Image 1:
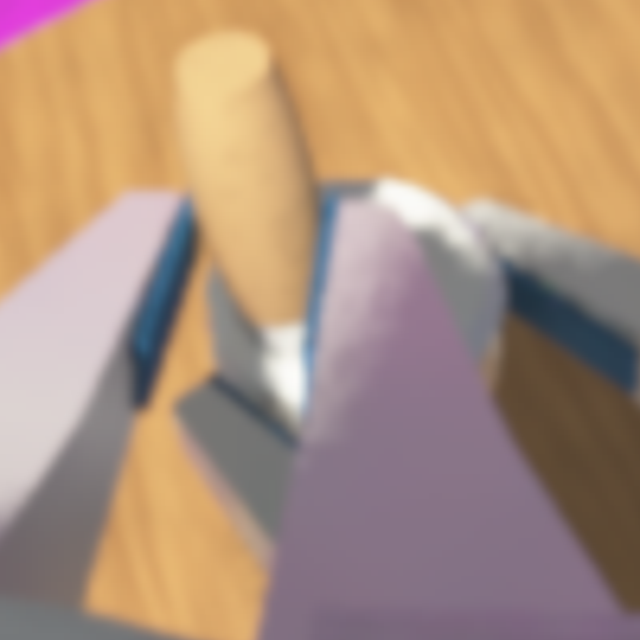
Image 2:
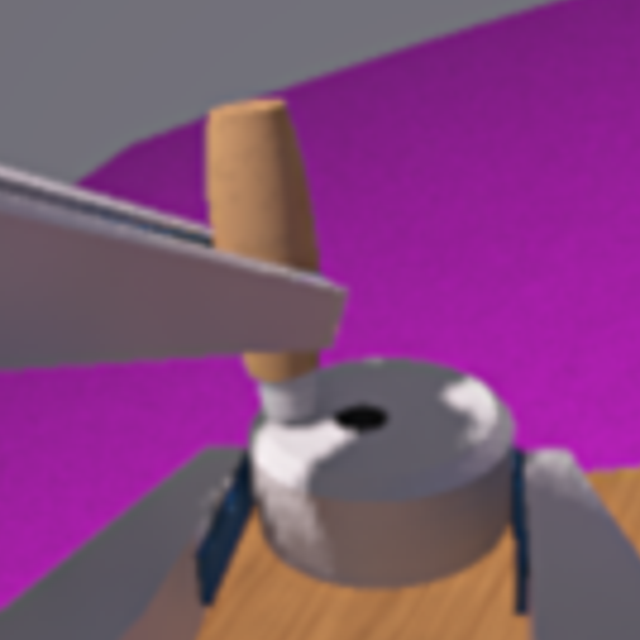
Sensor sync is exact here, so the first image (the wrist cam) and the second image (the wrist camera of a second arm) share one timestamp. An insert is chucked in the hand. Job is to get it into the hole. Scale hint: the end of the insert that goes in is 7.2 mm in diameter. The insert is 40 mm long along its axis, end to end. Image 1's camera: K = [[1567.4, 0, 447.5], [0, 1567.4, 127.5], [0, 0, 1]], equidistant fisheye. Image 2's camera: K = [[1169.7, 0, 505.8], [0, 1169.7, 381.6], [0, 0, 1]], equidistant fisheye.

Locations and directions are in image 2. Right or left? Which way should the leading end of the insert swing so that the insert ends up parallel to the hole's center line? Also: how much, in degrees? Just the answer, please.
4 deg left
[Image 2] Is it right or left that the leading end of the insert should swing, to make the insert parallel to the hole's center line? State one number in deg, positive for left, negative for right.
+4
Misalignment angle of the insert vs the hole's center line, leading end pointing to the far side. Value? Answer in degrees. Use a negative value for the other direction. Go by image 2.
-7
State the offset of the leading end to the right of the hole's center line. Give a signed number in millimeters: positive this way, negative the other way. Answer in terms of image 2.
-9.0
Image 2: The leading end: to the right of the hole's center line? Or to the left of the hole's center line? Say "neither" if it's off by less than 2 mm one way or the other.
Left
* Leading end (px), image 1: [291, 329]
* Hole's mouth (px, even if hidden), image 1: [350, 294]
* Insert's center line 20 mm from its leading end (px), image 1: [259, 209]
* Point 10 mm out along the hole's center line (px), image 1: [350, 237]
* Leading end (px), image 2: [292, 410]
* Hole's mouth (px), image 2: [361, 418]
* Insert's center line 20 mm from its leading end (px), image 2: [269, 265]
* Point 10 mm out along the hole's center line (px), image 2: [357, 351]
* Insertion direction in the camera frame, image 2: [-0.01, 0.88, 0.48]
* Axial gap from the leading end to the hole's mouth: 1.3 mm
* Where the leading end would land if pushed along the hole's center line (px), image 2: [292, 419]
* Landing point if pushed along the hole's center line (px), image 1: [292, 337]
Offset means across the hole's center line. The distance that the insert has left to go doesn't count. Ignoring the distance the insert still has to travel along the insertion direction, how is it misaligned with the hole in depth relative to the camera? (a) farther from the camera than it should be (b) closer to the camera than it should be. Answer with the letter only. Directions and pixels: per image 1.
b
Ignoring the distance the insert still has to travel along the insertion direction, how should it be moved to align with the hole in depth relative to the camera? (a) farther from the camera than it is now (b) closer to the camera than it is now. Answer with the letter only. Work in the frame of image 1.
a
